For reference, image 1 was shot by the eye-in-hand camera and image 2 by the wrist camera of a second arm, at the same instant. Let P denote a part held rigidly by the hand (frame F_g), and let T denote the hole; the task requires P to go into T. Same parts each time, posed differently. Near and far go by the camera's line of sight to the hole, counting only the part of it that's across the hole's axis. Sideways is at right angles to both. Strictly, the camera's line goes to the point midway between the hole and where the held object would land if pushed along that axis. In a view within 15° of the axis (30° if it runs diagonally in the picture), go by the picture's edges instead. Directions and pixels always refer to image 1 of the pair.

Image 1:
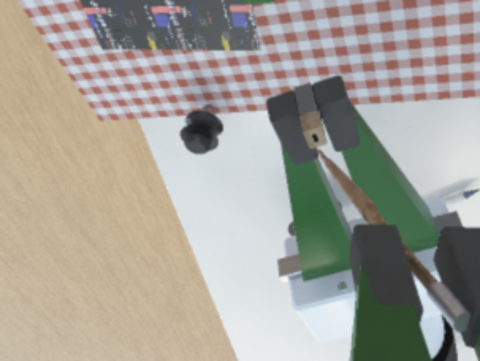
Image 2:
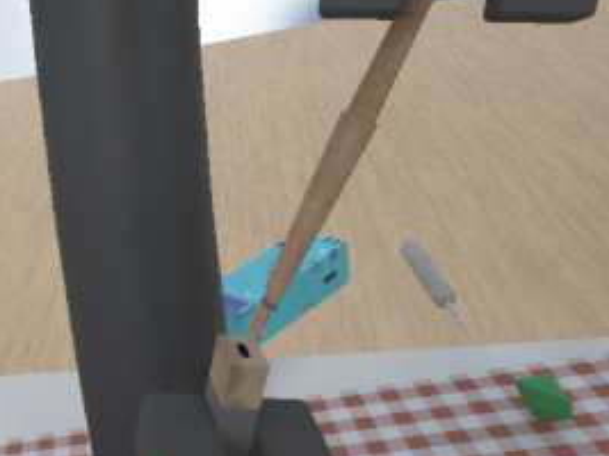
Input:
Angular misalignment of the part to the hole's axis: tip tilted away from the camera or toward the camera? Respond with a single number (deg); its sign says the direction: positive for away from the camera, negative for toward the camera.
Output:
13
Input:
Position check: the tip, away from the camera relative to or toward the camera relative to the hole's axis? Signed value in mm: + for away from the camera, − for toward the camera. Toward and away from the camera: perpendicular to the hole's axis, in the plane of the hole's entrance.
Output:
2.4

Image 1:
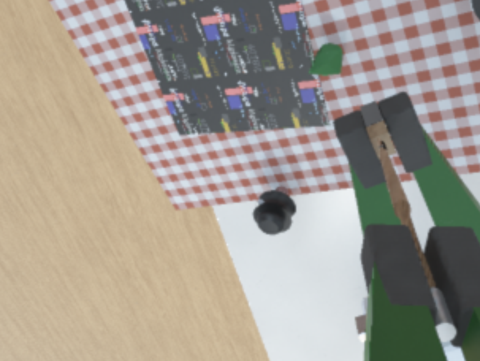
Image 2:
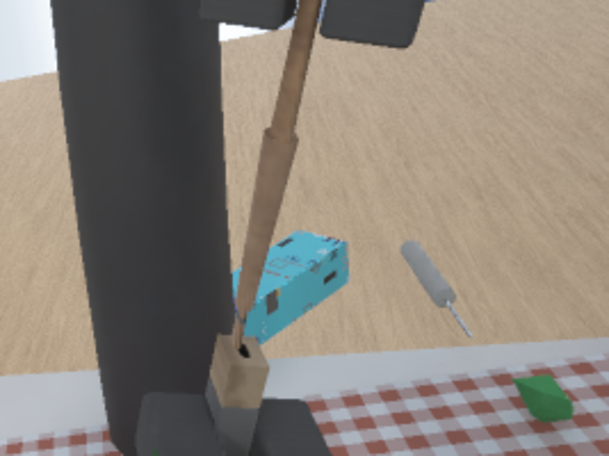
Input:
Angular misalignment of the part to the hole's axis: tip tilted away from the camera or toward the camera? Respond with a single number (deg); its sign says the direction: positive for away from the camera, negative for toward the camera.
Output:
0
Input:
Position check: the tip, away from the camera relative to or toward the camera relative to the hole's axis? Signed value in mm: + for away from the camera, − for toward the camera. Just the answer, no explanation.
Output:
-2.0

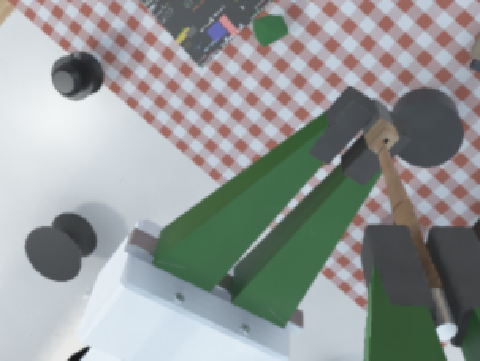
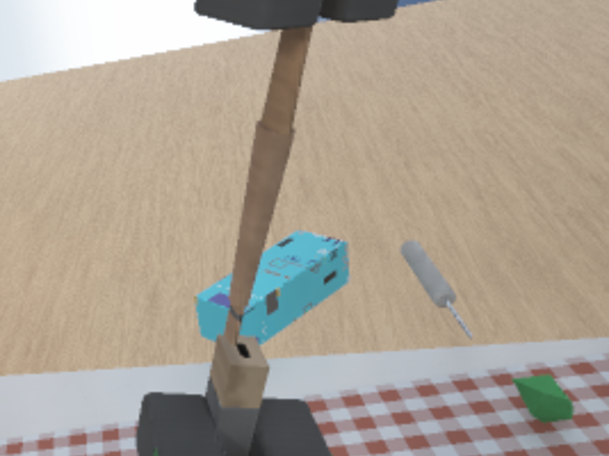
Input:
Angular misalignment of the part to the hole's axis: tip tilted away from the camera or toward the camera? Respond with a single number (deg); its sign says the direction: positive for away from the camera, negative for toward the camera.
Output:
0
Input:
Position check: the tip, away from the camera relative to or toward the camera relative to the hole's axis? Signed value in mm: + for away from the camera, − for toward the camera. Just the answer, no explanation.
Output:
-2.1

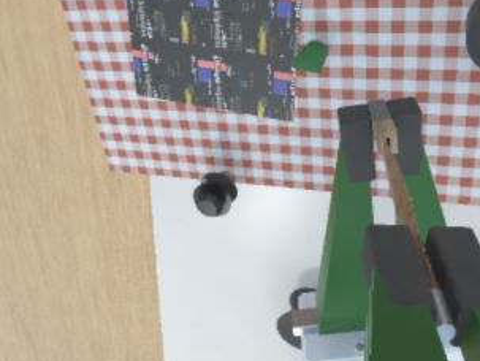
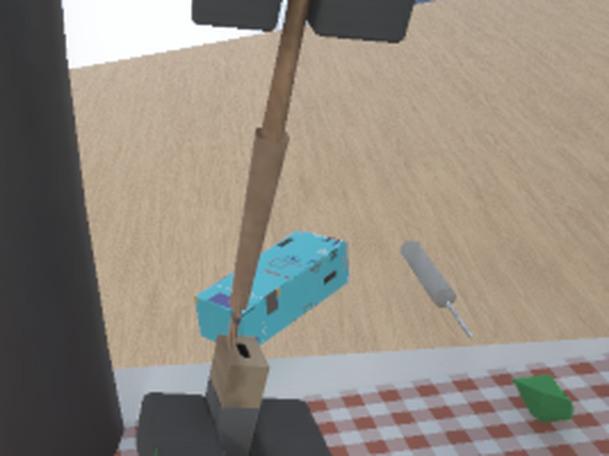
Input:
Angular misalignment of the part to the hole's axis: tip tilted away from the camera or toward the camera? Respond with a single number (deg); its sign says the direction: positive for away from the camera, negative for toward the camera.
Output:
0
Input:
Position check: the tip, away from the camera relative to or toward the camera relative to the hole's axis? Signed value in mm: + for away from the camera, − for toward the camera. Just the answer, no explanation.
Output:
-1.9
